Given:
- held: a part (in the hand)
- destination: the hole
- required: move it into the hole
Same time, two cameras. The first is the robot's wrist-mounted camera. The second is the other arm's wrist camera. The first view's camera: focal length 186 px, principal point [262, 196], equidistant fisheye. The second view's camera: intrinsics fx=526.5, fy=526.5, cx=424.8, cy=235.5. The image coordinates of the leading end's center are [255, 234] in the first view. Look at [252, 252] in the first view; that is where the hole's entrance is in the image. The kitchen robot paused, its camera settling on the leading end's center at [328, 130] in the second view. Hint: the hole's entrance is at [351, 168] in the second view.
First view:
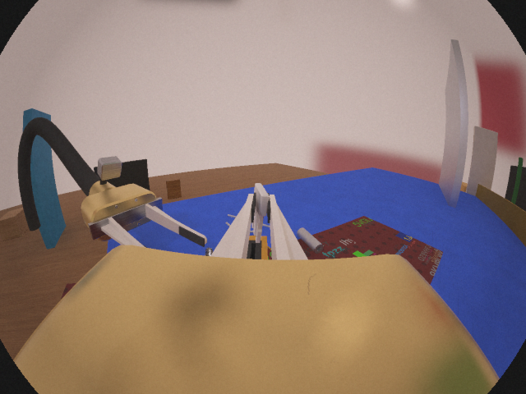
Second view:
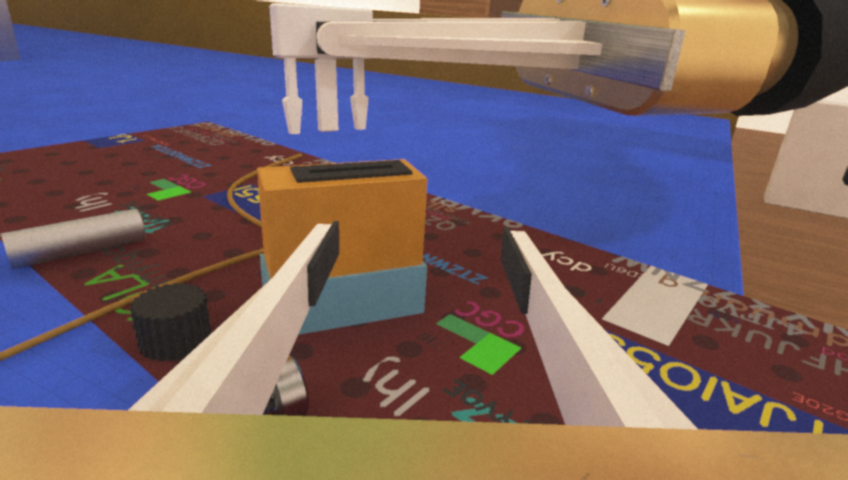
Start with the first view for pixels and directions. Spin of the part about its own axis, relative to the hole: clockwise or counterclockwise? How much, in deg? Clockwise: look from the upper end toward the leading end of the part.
Counterclockwise, 10°

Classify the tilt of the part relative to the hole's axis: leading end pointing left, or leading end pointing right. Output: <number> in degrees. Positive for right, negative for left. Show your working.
Leading end at [255, 234]
30 mm back along its center line: [259, 206]
If it were straight, that would be at [256, 206]
The difference has a component of 3.0 px right
At about 1.07 px/mm, that's 3.0 / 1.07 = 2.8 mm
Its upper end leans asin(2.8 / 30) = 5° that way, so its leading end points left
Answer: -5

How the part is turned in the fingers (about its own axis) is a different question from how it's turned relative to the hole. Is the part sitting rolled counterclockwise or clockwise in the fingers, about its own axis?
Counterclockwise

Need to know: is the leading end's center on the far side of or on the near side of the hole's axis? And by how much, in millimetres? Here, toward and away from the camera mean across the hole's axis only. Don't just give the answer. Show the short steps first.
The first view: leading end at [255, 234], hole at [252, 252]
The second view: leading end at [328, 130], hole at [351, 168]
Let g be the gap along the axis, d the offset away from the first view's camera, and s the offset to the right in the first view
s ≈ 2.4 mm
In the first view it looks 18.9 mm out along the axis: 0.82 g + 0.58 d = 18.9
In the second view it looks -9.7 mm across the axis (right is positive): -0.96 d - 0.29 s = -9.7
Solving: g = 16.4 mm, d = 9.4 mm
Answer: Far side, 9.4 mm
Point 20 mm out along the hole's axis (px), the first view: [253, 235]
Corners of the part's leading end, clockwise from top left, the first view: [251, 226], [255, 226], [260, 243], [255, 243]
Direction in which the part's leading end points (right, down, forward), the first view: [-0.13, 0.94, 0.30]
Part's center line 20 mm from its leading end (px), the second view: [326, 80]
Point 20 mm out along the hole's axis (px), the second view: [351, 122]
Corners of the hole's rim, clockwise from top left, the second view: [307, 170], [390, 164], [393, 167], [309, 173]
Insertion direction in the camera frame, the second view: [-0.06, 0.91, 0.42]
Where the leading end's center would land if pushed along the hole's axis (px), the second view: [329, 168]
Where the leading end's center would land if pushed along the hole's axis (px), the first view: [255, 247]

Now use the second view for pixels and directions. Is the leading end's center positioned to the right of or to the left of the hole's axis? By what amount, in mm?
Left, 9.7 mm

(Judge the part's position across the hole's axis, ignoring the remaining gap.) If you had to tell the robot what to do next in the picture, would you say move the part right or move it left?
I'd say move it right.
